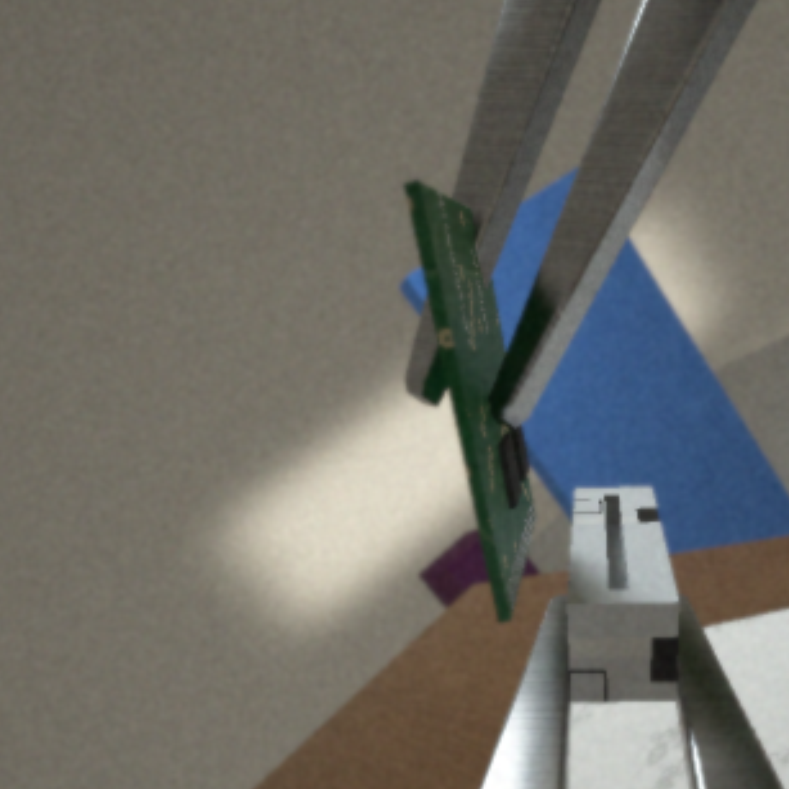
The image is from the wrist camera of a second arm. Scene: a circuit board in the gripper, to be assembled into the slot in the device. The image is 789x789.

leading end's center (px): (520, 562)
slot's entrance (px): (614, 534)
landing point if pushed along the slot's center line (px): (521, 571)
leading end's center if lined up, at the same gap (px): (614, 526)
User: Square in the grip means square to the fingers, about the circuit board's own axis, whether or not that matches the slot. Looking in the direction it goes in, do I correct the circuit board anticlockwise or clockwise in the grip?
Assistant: clockwise
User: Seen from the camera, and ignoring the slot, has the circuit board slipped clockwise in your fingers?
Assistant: No
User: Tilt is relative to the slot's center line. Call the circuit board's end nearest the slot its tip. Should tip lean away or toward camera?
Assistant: away
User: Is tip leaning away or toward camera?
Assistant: toward
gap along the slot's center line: 1 mm
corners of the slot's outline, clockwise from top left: (604, 494), (619, 494), (629, 589), (608, 590)
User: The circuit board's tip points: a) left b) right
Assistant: b
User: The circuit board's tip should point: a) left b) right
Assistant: a
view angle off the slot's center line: 69°
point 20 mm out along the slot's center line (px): (613, 413)
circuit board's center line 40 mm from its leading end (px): (464, 272)
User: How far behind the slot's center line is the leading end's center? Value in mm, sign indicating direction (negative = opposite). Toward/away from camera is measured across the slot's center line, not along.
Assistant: -14
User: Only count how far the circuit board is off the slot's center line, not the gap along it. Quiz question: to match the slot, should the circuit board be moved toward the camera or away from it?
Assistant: Away from it
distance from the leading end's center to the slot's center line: 20 mm
